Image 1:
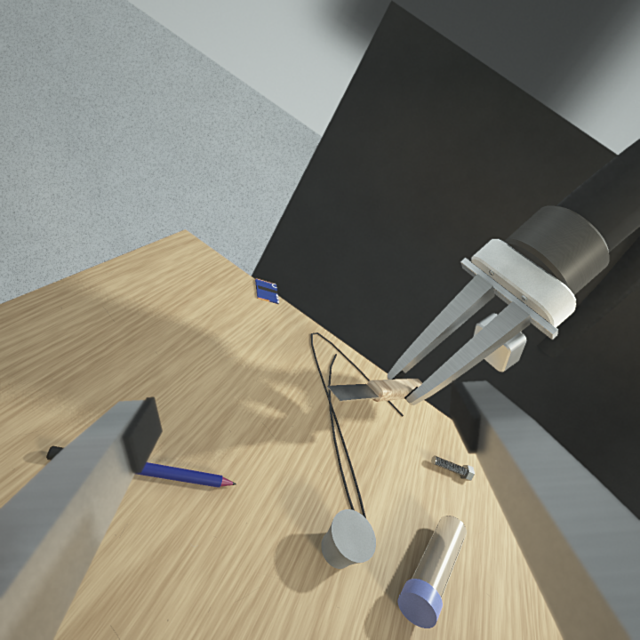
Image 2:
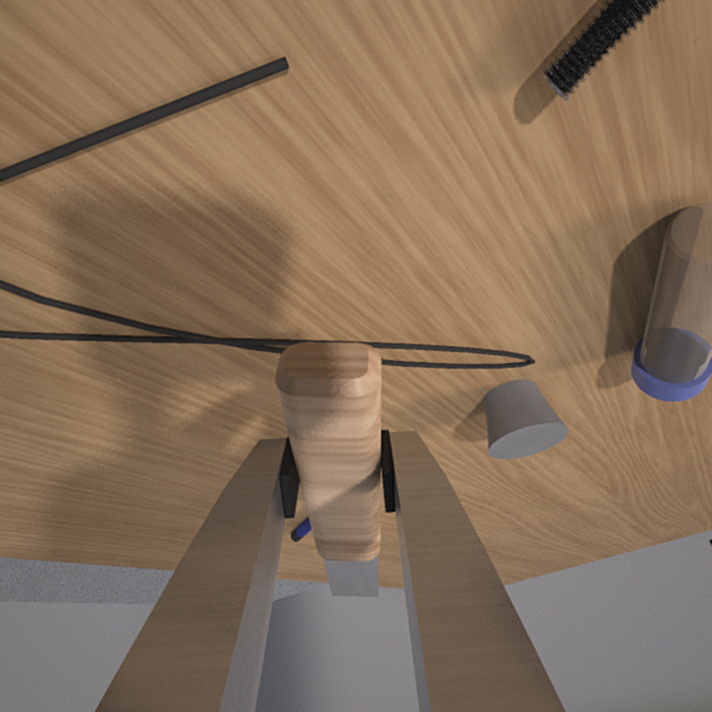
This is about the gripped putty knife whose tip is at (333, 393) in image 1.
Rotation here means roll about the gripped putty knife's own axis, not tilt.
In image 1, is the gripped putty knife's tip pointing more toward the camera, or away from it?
Toward

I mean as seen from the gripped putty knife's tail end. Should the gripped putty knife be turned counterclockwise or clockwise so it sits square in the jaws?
Counterclockwise
